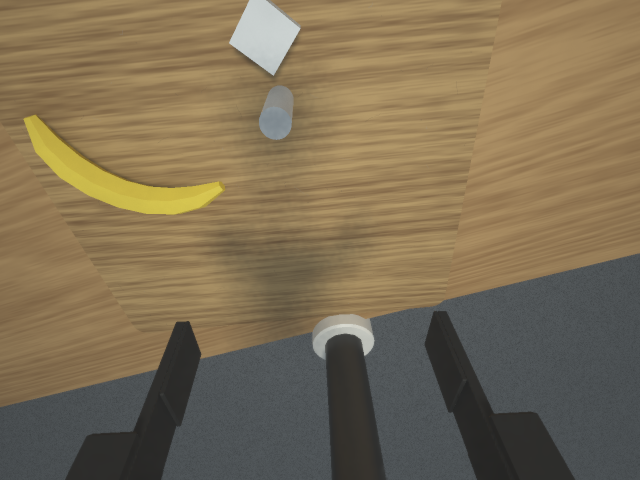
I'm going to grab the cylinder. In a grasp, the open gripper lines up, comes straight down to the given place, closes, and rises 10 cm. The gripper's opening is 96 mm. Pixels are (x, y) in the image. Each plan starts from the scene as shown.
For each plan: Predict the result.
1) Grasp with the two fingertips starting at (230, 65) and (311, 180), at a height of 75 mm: The fingers miss it, and close on air.
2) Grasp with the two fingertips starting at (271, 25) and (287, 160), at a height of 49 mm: It's held firmly, and lifts cleanly.
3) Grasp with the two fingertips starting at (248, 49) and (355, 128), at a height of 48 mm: The fingers miss it, and close on air.
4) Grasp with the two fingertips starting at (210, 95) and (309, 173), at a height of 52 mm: A finger catches its edge, and pushes it aside.
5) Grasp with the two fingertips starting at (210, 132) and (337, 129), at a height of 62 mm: It's held firmly, and lifts cleanly.
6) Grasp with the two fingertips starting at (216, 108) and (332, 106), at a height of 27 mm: It's held firmly, and lifts cleanly.
